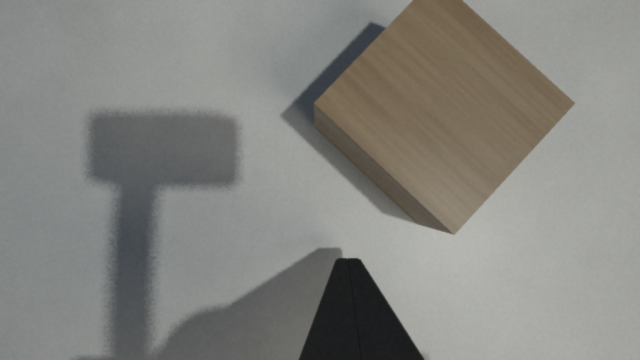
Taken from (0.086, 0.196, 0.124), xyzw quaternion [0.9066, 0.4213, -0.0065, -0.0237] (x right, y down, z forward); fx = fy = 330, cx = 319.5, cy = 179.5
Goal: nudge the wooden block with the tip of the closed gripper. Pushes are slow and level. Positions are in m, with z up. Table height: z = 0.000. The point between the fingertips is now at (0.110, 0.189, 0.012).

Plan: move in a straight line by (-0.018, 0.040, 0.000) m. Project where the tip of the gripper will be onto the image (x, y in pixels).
(403, 146)

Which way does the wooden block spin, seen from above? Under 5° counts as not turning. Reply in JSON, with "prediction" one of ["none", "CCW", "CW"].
{"prediction": "none"}
